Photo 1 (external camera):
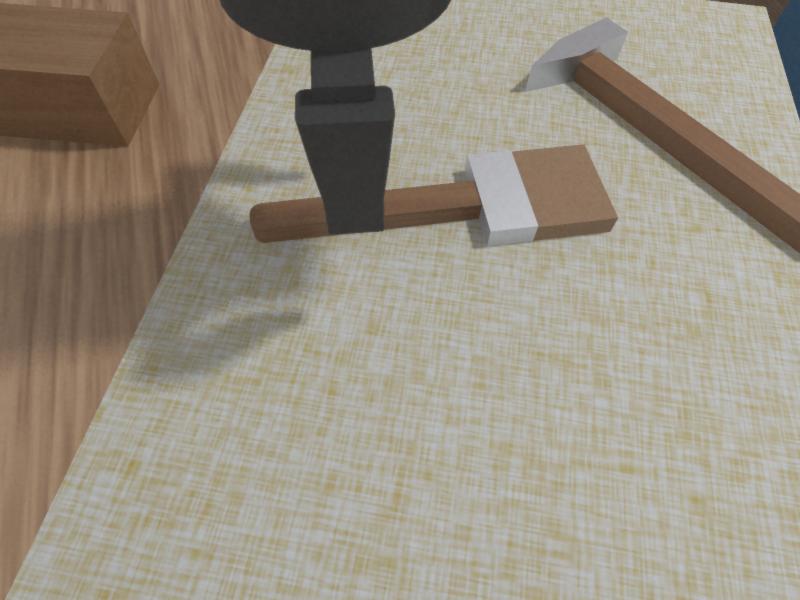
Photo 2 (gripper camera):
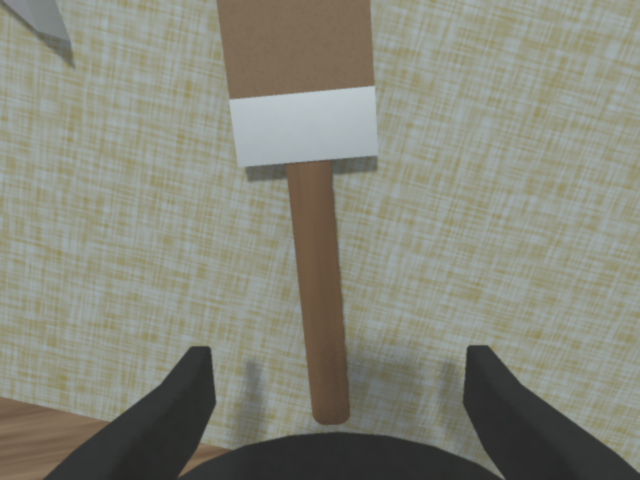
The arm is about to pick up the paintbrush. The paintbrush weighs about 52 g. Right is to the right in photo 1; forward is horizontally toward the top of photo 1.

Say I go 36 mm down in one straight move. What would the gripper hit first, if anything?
Nothing
